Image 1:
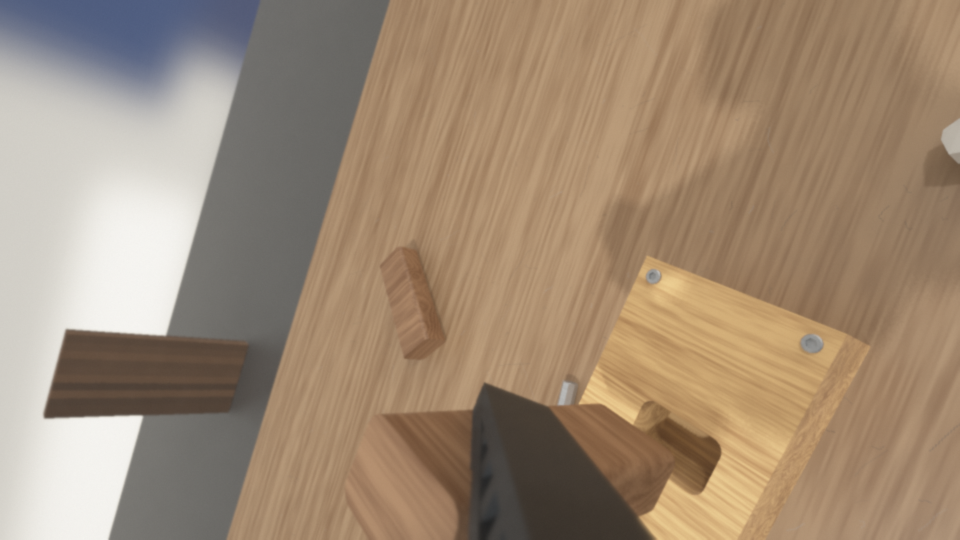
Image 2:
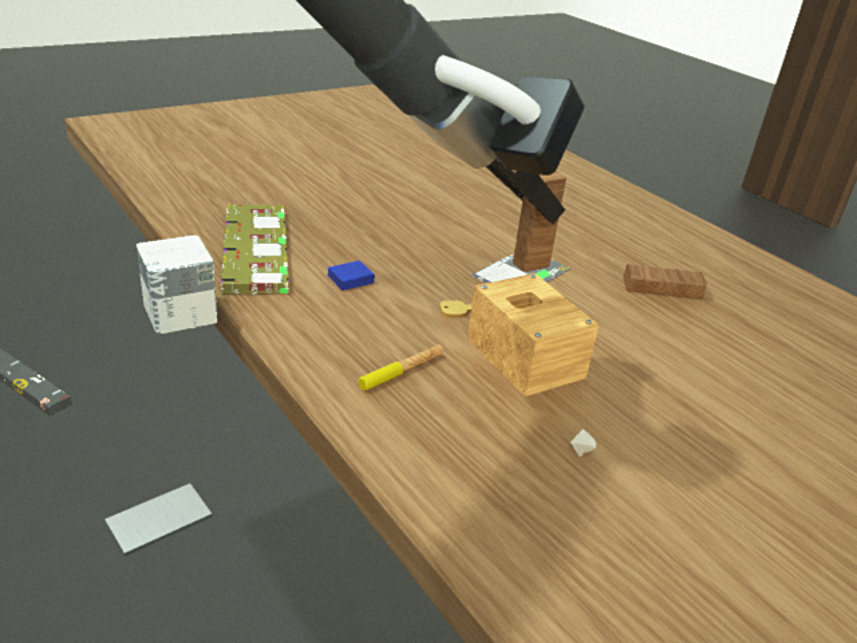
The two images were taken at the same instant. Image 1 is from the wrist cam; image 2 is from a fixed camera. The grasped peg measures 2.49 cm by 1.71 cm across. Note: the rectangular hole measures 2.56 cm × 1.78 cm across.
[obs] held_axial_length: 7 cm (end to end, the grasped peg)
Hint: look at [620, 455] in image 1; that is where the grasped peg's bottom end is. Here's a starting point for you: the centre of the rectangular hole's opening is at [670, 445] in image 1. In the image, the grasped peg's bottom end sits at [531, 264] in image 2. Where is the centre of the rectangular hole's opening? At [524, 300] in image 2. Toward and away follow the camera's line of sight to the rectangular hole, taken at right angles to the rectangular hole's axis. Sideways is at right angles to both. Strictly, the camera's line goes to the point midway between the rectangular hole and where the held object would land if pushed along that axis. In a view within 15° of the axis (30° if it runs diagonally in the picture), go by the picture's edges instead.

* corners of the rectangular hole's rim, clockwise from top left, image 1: [646, 396], [726, 446], [698, 501], [622, 445]
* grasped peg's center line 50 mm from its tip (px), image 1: [484, 483]
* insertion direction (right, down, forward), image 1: [0.69, 0.17, 0.70]
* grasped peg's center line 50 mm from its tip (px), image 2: [542, 202]
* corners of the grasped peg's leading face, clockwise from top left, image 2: [510, 261], [537, 256], [551, 266], [524, 272]
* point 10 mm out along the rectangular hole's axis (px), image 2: [526, 288]
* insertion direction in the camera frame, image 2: [-0.09, 0.84, 0.54]
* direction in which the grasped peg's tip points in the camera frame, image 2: [-0.09, 0.84, 0.54]
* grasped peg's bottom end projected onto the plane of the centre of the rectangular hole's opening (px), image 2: [524, 300]
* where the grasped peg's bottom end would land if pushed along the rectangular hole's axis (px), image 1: [670, 445]
